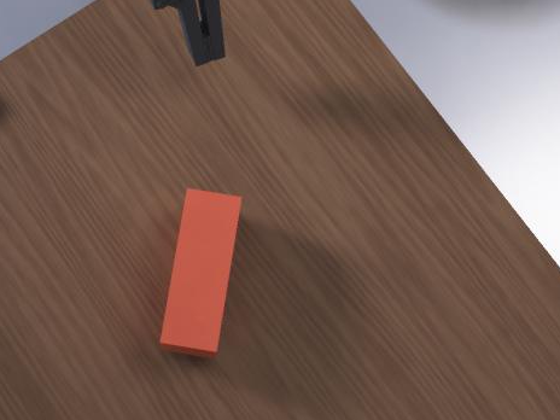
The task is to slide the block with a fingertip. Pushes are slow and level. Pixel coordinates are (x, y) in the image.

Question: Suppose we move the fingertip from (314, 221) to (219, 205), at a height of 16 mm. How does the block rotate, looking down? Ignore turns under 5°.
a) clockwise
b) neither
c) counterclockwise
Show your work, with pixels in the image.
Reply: In the image, it goes mostly left.
The center of mass is at (201, 274).
The push's line passes above the center of mass.
Pushing left, above the center of mass, turns it counterclockwise.
Answer: c
